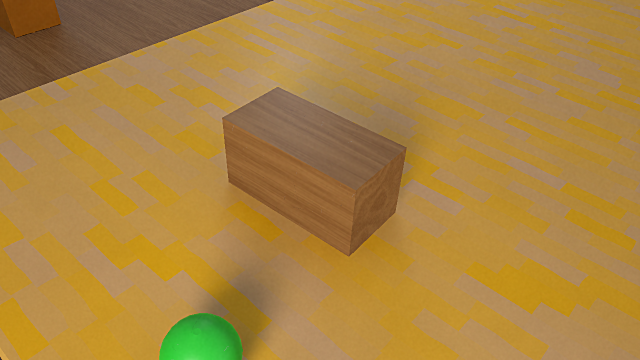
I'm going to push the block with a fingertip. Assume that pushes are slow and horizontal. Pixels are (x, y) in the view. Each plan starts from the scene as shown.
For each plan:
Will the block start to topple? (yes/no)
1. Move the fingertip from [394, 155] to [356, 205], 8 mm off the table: no
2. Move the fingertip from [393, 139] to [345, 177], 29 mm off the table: no
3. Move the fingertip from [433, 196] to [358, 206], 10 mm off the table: no
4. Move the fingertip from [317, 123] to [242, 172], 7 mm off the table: no
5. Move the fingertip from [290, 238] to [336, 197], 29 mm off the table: no
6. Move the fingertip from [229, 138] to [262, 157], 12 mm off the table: no
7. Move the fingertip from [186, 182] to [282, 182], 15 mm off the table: no
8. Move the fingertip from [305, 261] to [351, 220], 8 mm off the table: no
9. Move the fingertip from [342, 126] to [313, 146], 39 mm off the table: no
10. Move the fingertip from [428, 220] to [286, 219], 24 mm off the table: no
